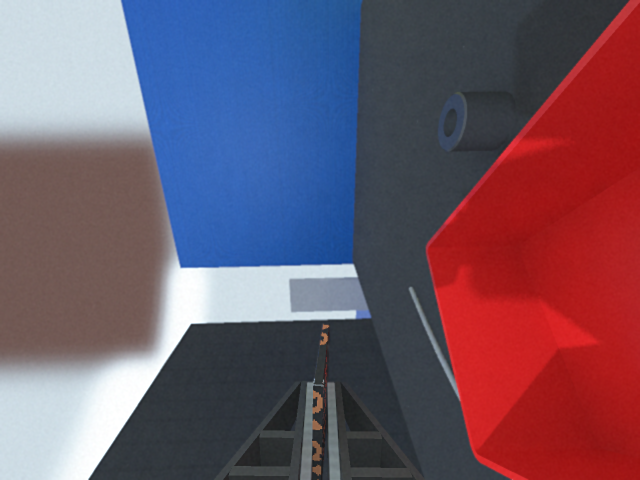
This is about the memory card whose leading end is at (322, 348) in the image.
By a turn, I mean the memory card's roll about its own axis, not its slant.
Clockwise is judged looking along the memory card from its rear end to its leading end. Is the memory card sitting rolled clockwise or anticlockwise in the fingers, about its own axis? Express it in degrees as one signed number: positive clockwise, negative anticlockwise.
-5

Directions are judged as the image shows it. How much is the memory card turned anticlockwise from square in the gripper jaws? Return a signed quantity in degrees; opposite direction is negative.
-5
